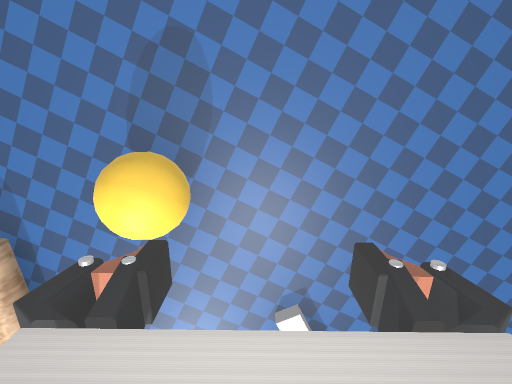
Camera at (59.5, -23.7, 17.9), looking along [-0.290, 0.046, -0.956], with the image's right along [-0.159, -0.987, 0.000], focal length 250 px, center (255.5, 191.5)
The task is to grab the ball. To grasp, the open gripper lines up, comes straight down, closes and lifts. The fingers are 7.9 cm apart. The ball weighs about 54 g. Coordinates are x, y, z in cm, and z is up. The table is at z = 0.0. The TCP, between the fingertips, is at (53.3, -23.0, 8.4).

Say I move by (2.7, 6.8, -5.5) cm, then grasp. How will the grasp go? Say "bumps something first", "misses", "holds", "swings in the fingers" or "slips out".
holds
